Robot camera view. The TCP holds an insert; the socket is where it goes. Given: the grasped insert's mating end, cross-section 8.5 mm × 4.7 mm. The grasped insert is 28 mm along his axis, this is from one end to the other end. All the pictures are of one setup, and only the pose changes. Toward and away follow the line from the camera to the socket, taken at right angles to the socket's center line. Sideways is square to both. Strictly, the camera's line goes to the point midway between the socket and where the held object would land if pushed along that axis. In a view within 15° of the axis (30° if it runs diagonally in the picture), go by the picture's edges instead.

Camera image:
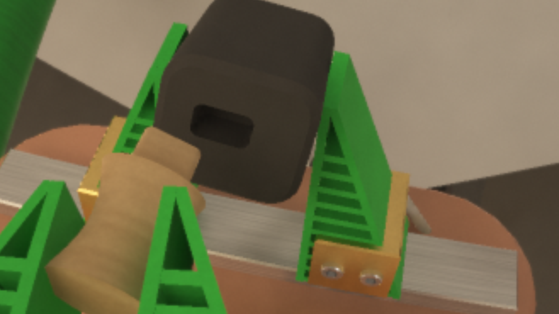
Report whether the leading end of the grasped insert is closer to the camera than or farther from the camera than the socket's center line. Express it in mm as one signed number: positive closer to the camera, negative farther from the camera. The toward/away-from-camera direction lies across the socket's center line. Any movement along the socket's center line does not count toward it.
0.6
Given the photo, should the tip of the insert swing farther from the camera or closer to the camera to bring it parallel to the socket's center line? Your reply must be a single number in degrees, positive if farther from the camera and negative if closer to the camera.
7
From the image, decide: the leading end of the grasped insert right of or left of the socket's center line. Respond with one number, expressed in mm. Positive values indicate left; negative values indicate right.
5.3
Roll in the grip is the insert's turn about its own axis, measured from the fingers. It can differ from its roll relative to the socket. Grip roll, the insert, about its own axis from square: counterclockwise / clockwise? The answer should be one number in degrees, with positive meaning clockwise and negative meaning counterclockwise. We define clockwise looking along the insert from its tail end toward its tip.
26

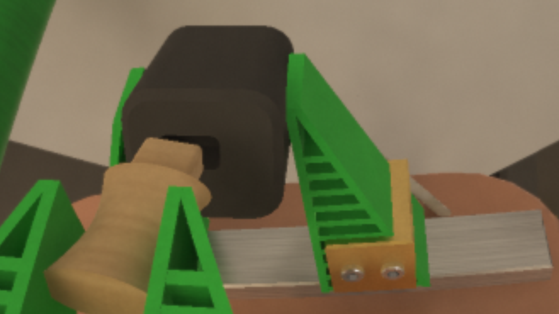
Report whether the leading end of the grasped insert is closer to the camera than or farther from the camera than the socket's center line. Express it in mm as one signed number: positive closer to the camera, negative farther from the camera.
4.6
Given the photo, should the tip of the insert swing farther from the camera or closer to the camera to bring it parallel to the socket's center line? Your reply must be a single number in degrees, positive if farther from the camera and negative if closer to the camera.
8
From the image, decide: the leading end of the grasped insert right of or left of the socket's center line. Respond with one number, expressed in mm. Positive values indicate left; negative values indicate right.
2.0
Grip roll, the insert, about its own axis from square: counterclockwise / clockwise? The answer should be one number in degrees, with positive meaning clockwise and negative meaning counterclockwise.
4

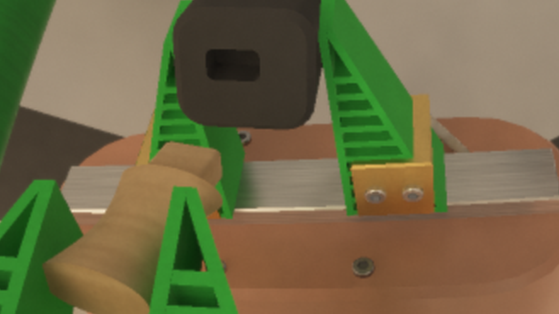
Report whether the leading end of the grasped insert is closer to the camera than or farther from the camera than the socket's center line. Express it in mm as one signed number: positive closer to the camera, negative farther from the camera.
-1.7
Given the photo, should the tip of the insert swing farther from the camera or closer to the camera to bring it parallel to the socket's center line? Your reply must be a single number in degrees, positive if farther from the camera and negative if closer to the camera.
8
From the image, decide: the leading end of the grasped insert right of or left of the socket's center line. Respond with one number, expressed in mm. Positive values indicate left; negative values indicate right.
-1.0
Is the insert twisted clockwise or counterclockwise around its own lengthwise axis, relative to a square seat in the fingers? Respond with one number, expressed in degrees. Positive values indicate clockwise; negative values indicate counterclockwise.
-1

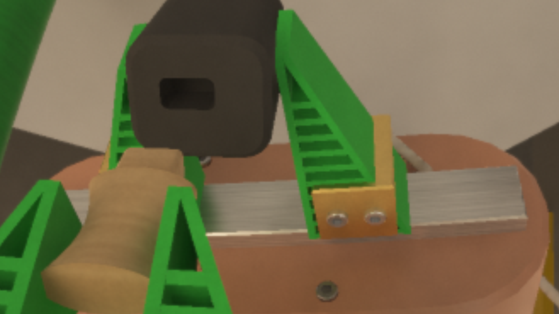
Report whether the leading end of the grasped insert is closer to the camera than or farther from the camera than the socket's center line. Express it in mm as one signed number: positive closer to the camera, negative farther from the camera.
0.0
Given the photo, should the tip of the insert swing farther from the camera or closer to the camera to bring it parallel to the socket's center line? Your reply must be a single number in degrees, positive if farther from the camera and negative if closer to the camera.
0
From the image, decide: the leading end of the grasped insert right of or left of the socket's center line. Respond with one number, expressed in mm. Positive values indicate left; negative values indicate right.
0.0
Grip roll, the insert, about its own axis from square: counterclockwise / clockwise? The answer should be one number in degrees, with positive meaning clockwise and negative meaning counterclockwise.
0

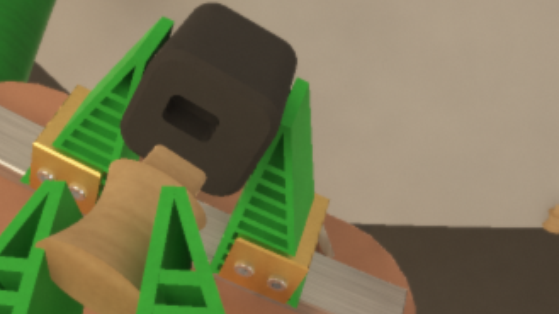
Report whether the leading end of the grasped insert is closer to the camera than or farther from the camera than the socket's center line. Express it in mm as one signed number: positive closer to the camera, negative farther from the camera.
4.9
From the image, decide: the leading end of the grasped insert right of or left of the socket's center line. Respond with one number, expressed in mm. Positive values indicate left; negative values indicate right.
-1.9
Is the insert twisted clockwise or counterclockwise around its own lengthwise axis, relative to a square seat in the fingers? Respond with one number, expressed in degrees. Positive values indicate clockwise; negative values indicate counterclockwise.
31

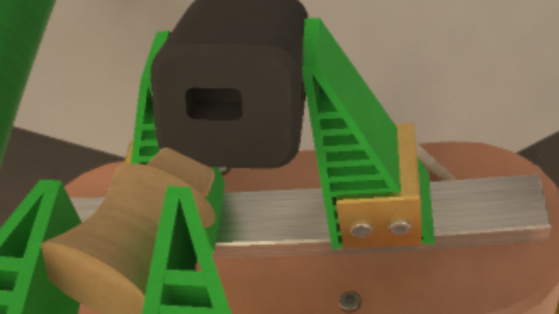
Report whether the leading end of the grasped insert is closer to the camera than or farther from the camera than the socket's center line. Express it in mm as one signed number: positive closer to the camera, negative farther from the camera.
-0.4
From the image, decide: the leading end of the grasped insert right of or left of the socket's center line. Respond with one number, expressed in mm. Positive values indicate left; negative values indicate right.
0.3
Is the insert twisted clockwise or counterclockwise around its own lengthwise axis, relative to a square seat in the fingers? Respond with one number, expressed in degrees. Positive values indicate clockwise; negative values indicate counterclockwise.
20

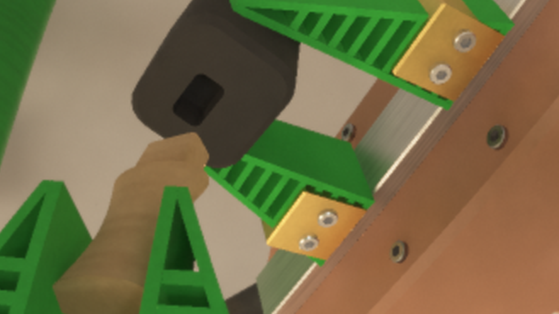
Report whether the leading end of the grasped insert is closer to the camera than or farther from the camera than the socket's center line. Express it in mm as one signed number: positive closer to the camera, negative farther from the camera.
4.5
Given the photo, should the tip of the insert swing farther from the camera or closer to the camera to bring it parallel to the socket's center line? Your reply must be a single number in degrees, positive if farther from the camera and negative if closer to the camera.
11
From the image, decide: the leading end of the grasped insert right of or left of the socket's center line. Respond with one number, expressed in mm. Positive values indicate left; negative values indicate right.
0.0
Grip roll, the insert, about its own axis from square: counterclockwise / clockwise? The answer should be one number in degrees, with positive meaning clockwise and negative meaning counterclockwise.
-22

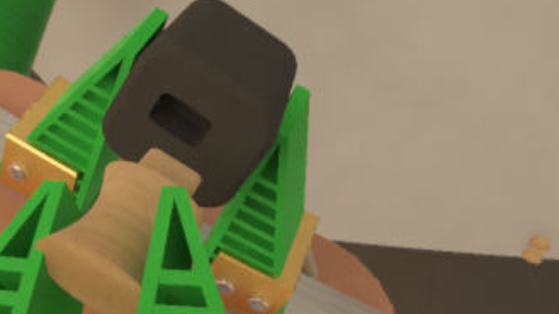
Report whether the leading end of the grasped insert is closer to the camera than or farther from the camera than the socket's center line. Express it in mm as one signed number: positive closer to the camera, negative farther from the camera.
-0.6
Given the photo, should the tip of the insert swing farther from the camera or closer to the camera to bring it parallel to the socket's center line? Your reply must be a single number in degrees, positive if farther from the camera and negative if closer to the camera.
-1
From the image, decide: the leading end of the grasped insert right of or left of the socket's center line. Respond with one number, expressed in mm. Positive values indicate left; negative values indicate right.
-2.8
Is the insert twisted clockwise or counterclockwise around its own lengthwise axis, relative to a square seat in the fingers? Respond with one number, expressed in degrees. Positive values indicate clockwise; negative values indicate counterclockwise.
31
